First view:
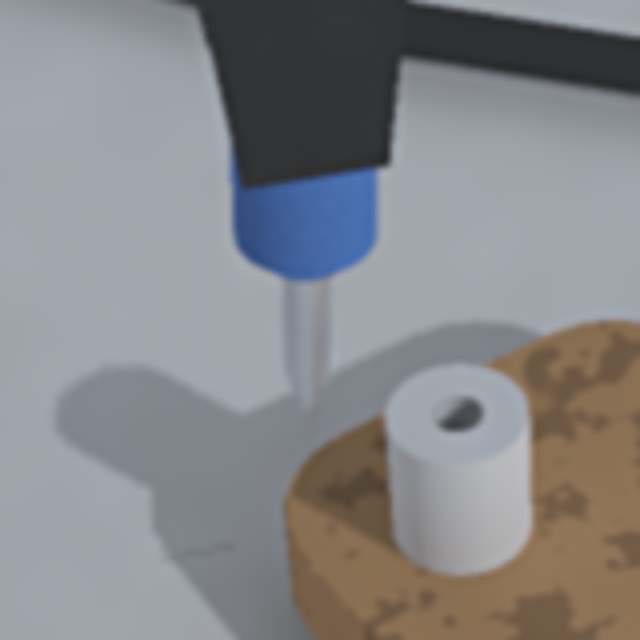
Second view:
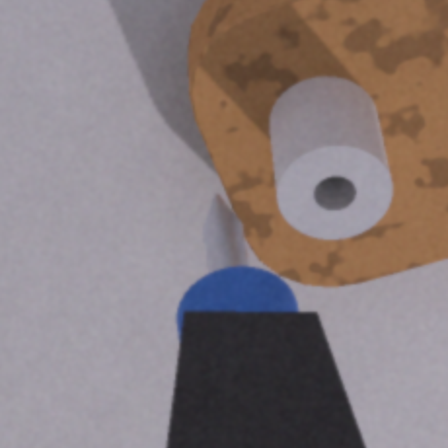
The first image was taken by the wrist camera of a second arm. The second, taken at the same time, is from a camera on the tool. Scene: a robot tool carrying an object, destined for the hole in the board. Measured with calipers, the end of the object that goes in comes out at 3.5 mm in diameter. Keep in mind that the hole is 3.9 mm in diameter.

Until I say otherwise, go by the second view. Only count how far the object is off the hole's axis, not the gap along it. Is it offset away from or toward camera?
Toward

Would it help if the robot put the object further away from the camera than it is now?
Yes

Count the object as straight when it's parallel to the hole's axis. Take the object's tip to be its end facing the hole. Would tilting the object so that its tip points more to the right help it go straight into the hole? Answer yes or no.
yes

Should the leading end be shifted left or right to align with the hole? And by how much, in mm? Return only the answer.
10.6 mm right

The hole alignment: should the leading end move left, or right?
right

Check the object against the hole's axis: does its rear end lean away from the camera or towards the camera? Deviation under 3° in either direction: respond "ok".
ok
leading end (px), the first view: (309,420)
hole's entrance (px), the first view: (457,413)
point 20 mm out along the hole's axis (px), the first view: (447,207)
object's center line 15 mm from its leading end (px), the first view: (306,259)
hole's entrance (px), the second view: (334,193)
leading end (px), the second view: (216,195)
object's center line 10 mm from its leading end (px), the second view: (228,261)
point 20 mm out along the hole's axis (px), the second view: (358,338)
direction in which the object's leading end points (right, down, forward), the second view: [-0.07, -0.52, 0.85]
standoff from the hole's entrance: 1.4 mm
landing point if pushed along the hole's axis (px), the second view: (216,186)
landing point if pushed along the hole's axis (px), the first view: (310,434)

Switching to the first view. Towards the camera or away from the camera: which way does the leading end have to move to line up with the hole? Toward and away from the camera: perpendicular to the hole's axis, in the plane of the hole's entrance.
away

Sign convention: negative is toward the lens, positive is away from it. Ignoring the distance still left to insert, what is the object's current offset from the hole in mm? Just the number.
-0.9
